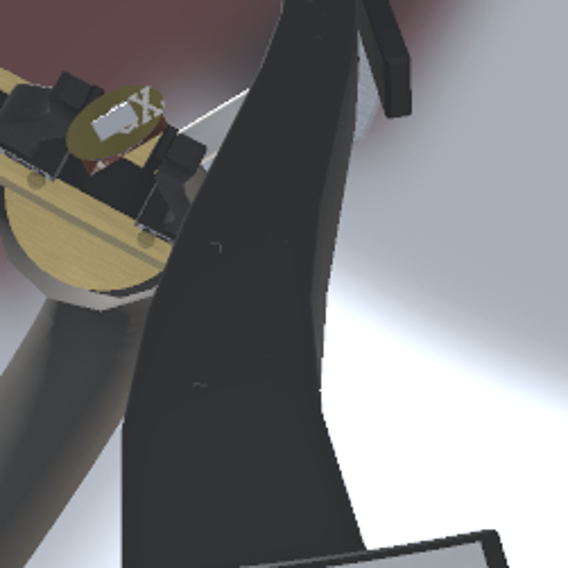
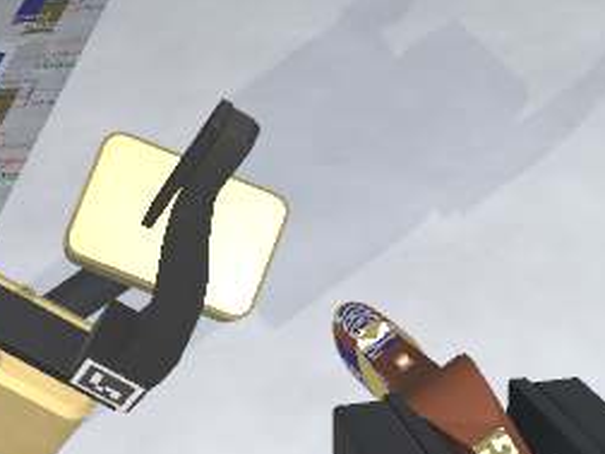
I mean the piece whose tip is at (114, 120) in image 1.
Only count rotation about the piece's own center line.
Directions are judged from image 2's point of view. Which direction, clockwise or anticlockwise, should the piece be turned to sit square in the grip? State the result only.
clockwise

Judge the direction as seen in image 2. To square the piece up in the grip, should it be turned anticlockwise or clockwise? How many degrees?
31.1° clockwise

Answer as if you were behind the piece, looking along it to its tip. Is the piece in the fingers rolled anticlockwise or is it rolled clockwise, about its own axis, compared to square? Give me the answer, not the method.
anticlockwise

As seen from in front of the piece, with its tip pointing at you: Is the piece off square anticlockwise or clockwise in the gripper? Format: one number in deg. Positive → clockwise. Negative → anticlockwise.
31.1
